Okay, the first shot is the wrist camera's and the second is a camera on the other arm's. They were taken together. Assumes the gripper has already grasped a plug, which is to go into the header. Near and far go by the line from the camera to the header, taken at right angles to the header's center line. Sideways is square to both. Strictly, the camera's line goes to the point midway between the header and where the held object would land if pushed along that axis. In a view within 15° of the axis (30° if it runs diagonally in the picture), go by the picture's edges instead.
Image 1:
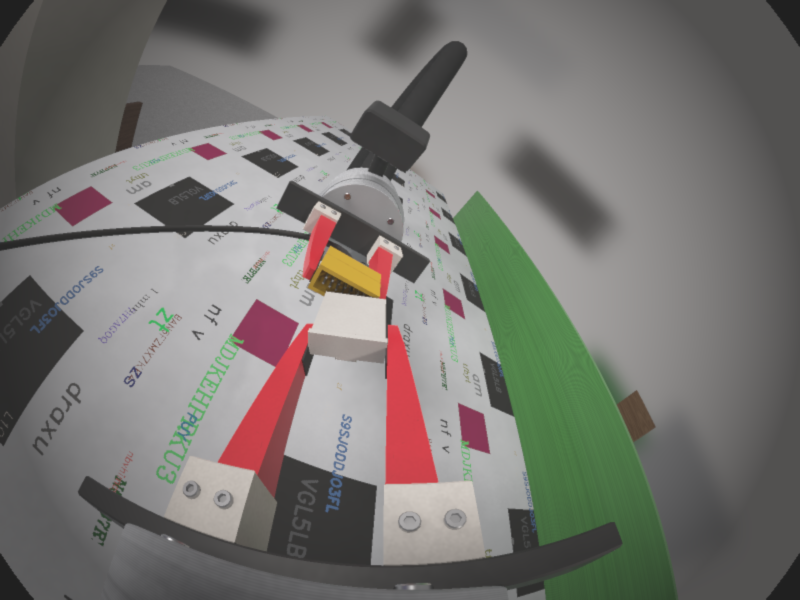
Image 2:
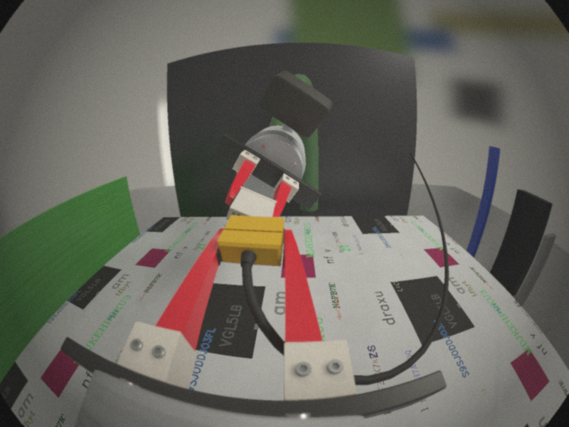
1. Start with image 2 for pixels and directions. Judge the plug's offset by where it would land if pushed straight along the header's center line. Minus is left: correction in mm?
6 mm
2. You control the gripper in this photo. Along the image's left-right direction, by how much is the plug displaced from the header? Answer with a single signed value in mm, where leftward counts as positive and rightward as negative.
+6 mm
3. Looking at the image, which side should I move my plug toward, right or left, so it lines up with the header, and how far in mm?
Right, 6 mm
